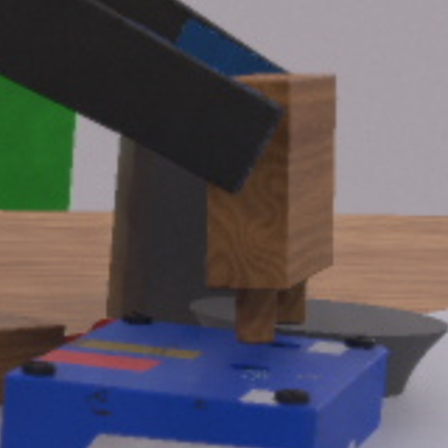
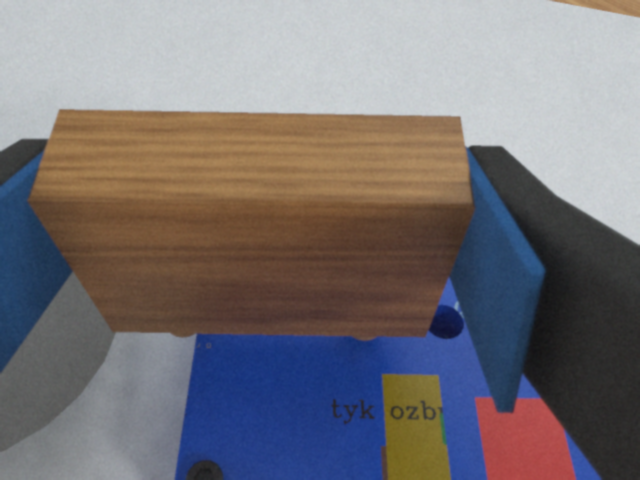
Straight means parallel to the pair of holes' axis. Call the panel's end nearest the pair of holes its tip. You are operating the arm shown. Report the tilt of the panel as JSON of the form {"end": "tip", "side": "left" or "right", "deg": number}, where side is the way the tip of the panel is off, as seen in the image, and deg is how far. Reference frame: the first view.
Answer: {"end": "tip", "side": "right", "deg": 4.4}
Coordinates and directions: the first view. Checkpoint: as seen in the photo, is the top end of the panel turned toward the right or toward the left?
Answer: left
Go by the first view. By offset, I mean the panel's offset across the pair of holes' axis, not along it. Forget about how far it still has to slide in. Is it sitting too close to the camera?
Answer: No
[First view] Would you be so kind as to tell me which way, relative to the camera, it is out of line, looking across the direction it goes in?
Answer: Away from the camera
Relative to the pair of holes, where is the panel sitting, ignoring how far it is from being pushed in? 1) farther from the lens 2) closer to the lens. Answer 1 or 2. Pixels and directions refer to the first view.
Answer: 1
